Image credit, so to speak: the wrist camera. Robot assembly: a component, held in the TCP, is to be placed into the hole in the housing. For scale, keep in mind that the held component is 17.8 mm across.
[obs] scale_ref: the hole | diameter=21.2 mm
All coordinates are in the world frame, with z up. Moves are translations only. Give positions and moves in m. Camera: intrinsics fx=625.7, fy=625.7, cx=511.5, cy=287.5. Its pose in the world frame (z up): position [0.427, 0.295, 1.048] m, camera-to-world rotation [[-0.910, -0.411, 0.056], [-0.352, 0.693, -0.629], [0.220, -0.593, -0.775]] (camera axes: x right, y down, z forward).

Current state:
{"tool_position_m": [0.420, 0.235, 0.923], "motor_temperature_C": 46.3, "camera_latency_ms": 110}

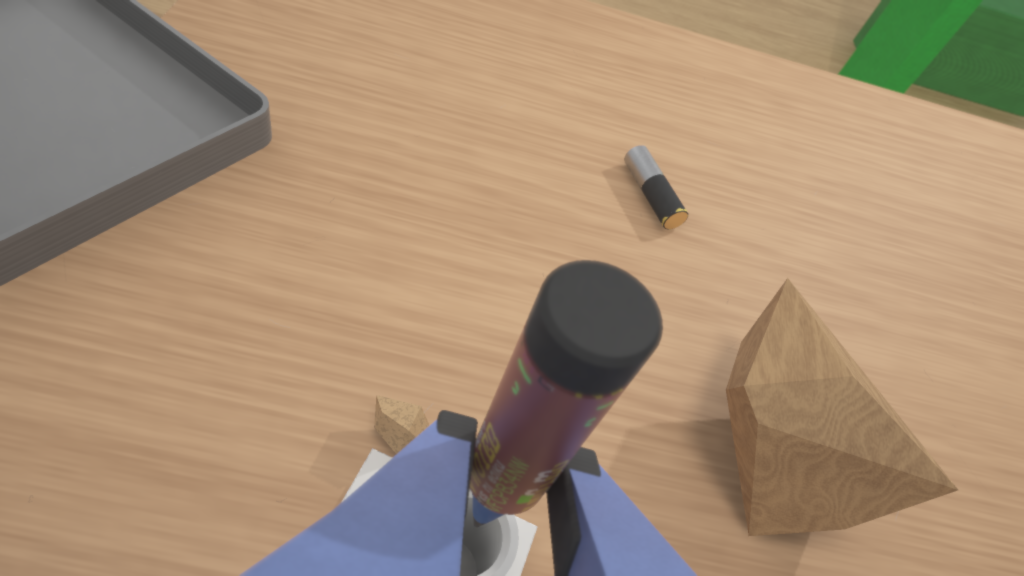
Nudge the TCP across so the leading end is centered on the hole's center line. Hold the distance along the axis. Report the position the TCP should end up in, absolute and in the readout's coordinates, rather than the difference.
[0.421, 0.236, 0.923]

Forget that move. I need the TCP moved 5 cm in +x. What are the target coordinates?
[0.470, 0.235, 0.923]

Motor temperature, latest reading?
46.3 C
